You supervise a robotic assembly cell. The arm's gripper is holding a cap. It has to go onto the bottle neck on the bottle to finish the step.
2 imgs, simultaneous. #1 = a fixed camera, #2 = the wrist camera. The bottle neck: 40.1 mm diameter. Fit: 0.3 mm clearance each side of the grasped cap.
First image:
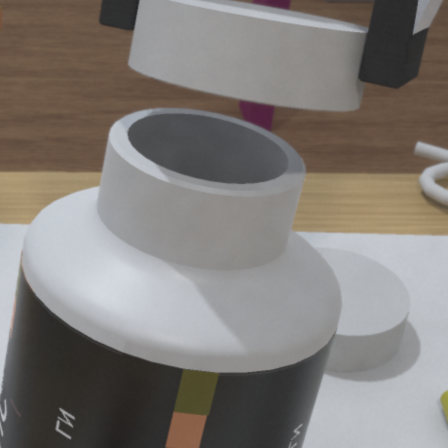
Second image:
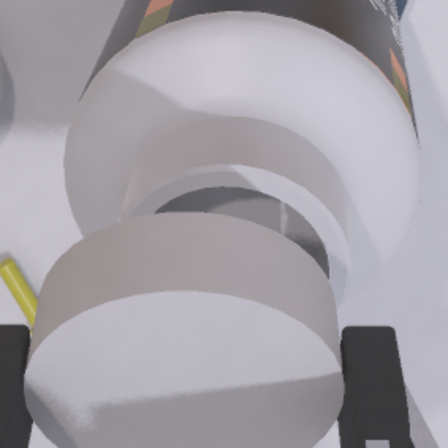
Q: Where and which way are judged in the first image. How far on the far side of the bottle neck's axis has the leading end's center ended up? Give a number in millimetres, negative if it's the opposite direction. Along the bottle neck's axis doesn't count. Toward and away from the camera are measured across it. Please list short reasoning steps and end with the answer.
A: The first image: leading end at (242, 84), bottle neck at (207, 146)
The second image: leading end at (187, 315), bottle neck at (229, 271)
Let g be the gap along the axis, d the offset away from the first image's camera, and s the offset to the right in the first image
s ≈ 3.9 mm
In the first image it looks 13.0 mm out along the axis: 0.92 g + 0.39 d = 13.0
In the second image it looks 7.3 mm out along the axis: 0.59 g + 0.74 d + 0.31 s = 7.3
Solving: g = 16.1 mm, d = -4.6 mm
Answer: -4.6
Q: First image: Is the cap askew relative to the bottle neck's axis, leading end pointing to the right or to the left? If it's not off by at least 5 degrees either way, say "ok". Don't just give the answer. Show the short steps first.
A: Leading end at (242, 84)
10 mm back along its center line: (252, 33)
If it were straight, that would be at (253, 36)
The difference has a component of 1.2 px to the left
At about 5.35 px/mm, that's 1.2 / 5.35 = 0.2 mm
Its tail end leans asin(0.2 / 10) = 1° that way, so its leading end points to the right
Answer: ok
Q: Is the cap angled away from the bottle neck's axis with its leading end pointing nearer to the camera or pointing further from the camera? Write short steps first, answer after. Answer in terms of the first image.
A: If it were straight, the cap would be seen about 71° from end-on
It's seen about 83° from end-on
Its tail end leans 83 - 71 = 12° further from the camera, so its leading end points nearer to the camera
Answer: nearer
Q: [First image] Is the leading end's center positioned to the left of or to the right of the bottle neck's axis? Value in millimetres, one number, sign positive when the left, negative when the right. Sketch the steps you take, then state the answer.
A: Leading end at (242, 84), bottle neck at (207, 146)
Gap along the axis ≈ 16.0 mm
Pushed straight on, it lands at (224, 159)
Its miss has a component of 19.7 px to the right
Scale that way ≈ 5.05 px/mm
Offset = 19.7 / 5.05 = 3.9 mm
Answer: -3.9
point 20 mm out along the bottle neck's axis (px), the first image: (228, 54)
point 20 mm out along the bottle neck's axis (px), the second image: (218, 352)
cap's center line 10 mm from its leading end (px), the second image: (185, 370)
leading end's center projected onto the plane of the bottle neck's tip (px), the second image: (199, 253)
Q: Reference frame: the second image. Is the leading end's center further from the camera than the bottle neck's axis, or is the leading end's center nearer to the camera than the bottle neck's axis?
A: nearer
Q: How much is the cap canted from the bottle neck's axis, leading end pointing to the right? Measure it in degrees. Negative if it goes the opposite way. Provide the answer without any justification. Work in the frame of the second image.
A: -6
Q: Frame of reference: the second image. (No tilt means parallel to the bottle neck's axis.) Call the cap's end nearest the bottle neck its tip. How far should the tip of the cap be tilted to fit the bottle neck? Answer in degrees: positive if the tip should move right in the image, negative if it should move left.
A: +6°
